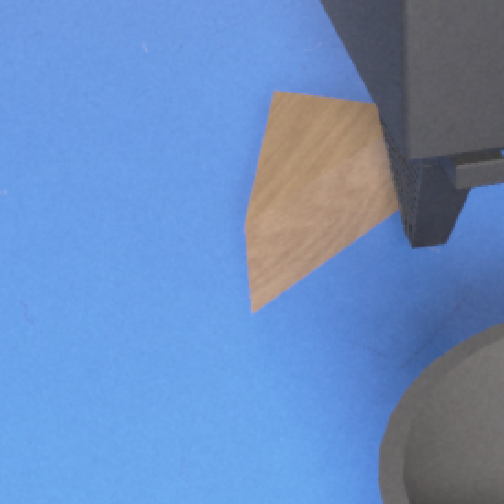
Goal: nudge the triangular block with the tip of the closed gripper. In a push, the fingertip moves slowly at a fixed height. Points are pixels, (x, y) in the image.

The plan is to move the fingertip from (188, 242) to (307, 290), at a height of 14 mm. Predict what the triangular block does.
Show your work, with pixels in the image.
In the image, it goes mostly right.
The center of mass is at (318, 179).
The push's line passes below the center of mass.
Pushing right, below the center of mass, turns it counterclockwise.
Answer: It slides, and turns counterclockwise by about 20° (seen from above).
